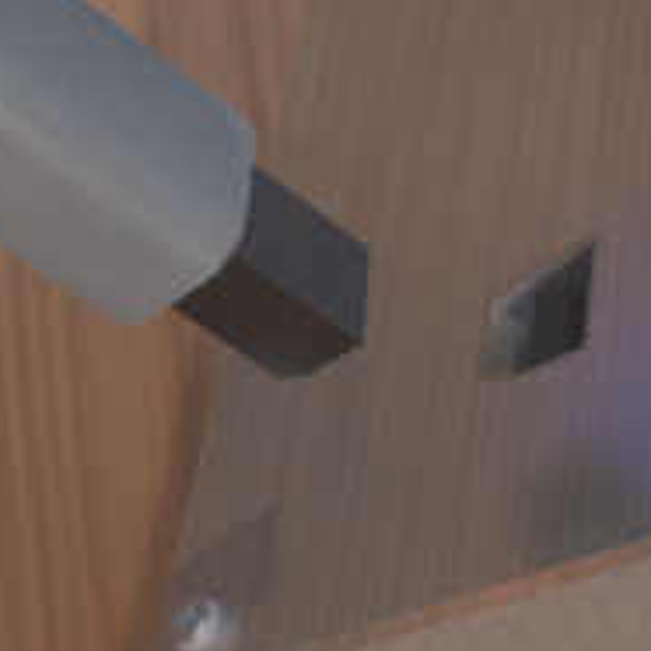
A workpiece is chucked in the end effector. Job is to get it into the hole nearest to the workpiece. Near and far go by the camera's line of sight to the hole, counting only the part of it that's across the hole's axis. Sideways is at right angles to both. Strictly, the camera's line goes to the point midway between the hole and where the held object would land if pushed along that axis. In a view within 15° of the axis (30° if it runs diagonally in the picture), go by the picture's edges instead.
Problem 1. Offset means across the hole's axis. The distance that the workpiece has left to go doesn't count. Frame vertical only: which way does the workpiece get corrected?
Toward the top
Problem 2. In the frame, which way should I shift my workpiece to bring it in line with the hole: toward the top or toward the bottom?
top
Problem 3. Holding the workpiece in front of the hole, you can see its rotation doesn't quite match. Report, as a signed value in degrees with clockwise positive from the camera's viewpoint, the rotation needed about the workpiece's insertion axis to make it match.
+5.5 degrees
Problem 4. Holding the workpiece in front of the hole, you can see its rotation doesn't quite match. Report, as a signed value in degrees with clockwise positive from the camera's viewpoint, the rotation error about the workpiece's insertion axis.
-5.5 degrees
